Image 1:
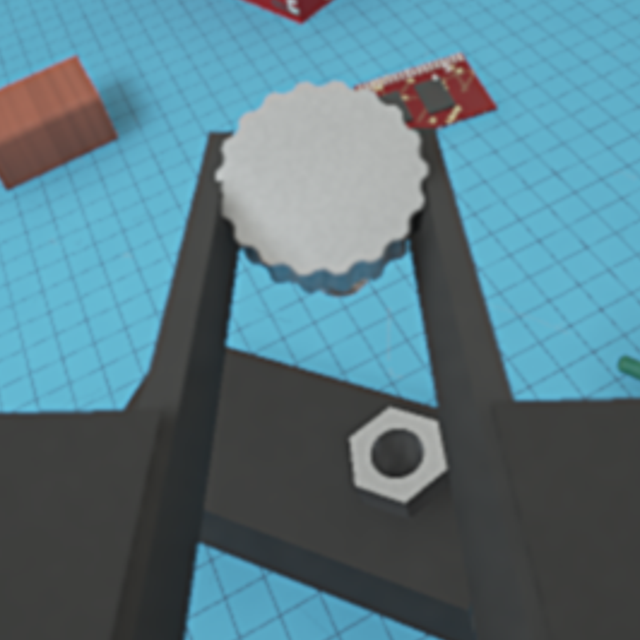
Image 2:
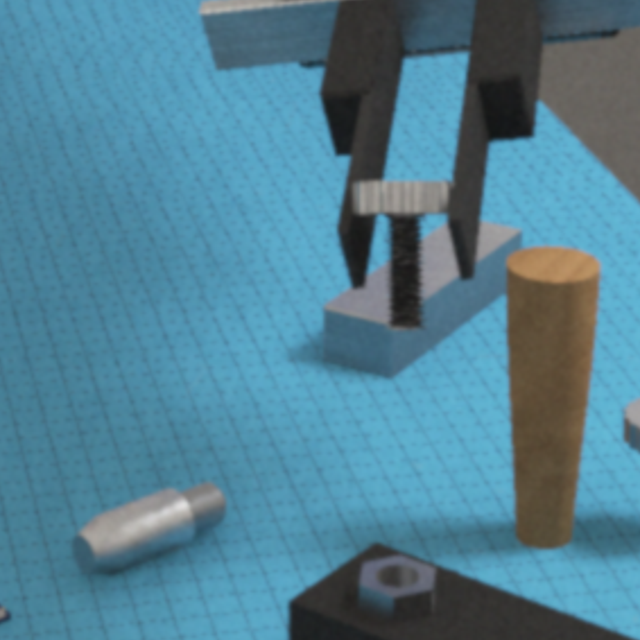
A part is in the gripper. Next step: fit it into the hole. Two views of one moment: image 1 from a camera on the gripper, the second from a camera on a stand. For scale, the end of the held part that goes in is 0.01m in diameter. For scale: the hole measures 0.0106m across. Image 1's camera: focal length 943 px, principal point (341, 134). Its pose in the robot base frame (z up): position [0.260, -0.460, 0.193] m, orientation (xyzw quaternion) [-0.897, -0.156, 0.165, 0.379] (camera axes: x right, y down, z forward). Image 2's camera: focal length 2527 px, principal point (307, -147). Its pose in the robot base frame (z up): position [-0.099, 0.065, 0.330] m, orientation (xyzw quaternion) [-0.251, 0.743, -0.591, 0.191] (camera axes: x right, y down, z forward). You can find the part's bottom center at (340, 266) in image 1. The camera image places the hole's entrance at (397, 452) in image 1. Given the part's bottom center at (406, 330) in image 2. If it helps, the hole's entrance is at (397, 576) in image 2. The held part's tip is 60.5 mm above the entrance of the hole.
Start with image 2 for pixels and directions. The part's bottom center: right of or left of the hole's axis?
Right
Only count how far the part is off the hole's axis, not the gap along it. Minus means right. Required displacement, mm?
0.7 mm
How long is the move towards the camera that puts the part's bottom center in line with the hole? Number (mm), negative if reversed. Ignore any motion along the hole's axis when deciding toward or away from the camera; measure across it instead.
3.8
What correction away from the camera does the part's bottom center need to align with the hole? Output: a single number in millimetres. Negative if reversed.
-3.8
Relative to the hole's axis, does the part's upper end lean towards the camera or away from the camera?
Away
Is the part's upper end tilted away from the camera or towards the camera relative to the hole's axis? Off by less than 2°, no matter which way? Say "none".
Away
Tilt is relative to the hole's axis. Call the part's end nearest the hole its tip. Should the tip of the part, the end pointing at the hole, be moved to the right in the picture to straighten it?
No
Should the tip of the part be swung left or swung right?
It should be swung left.
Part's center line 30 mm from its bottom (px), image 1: (323, 186)
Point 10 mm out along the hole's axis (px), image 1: (389, 425)
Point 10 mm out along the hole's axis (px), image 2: (398, 537)
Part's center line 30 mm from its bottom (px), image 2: (404, 199)
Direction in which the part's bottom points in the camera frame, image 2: [0.01, 0.99, -0.17]
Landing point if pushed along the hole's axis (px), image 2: (400, 567)
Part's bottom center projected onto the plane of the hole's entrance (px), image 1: (397, 471)
